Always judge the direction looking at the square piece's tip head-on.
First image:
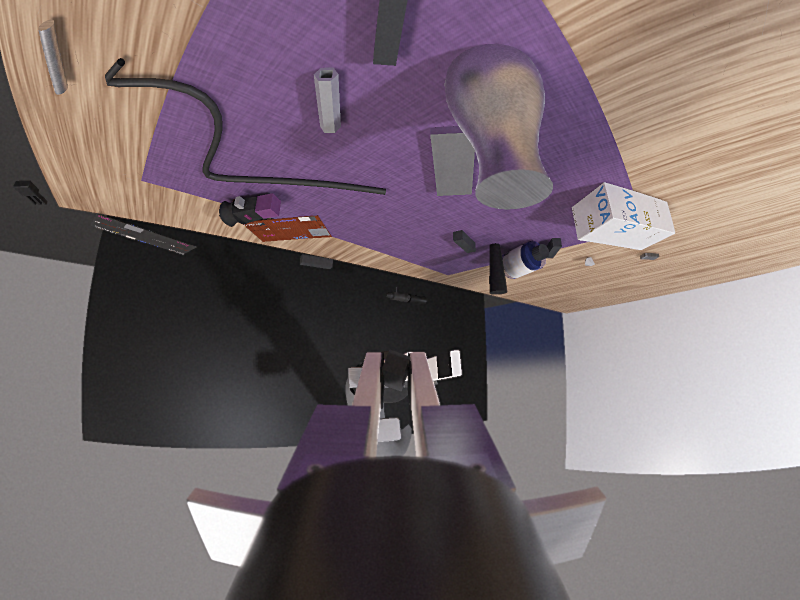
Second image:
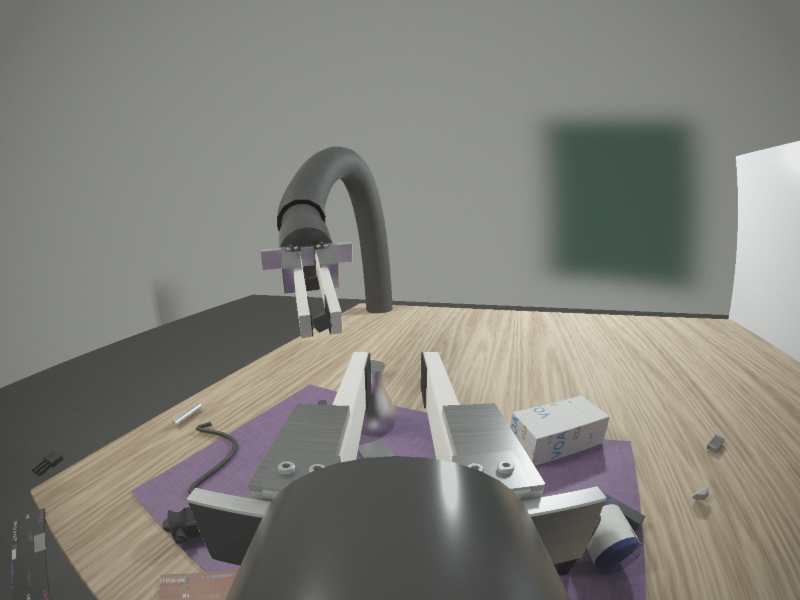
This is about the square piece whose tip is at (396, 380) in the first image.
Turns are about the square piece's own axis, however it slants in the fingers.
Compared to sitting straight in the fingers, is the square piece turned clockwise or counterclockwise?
counterclockwise

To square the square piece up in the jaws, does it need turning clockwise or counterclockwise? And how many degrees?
clockwise, 20°
